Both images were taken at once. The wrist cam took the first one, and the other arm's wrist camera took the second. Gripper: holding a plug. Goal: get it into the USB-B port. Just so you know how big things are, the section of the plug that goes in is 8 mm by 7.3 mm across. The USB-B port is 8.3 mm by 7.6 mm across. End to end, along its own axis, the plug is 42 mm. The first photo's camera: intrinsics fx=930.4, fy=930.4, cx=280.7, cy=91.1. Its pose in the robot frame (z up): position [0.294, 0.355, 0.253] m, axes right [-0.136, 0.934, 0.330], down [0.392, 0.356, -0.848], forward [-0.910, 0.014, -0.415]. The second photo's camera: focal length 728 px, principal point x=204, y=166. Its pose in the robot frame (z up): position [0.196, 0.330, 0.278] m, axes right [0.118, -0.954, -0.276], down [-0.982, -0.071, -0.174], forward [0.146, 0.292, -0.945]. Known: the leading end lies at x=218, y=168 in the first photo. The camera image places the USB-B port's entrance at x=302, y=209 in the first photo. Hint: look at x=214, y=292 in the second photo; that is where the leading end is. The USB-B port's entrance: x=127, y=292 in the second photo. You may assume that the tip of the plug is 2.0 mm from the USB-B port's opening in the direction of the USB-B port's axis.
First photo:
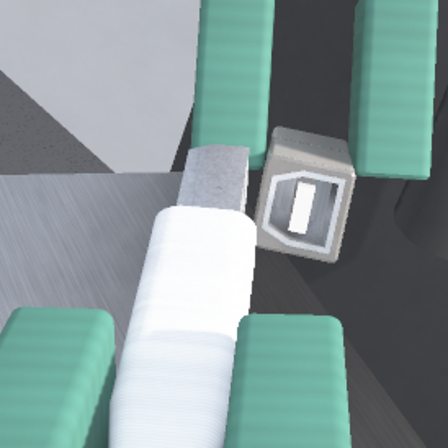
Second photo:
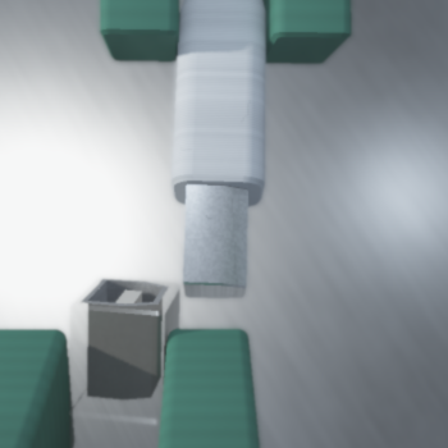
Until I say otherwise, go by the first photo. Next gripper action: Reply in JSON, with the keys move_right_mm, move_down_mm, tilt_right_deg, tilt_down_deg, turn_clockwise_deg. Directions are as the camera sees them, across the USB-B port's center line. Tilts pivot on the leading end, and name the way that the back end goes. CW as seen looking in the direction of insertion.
{"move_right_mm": 10.3, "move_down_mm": 5.6, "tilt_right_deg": 2, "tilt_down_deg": -30, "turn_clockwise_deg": 7}
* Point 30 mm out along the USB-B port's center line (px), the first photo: x=299, y=287
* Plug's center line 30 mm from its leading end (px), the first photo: x=181, y=372
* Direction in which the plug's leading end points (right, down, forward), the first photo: [0.07, -0.60, 0.80]
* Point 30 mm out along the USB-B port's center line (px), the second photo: x=130, y=46
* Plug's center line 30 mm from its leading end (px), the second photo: x=221, y=65
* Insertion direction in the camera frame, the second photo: [-0.03, 0.99, 0.15]
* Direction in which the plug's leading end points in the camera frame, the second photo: [-0.03, 0.93, -0.37]
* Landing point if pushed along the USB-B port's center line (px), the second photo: x=214, y=308
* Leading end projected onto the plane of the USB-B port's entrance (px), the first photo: x=220, y=164
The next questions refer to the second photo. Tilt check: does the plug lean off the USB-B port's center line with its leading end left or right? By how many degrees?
Left, 2 degrees
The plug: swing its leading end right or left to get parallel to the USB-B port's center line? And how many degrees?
Right, 2 degrees
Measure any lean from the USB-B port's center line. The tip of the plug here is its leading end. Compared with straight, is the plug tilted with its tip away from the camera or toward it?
It's tilted with its tip toward the camera.
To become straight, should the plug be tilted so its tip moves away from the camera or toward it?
It should be tilted so its tip moves away from the camera.
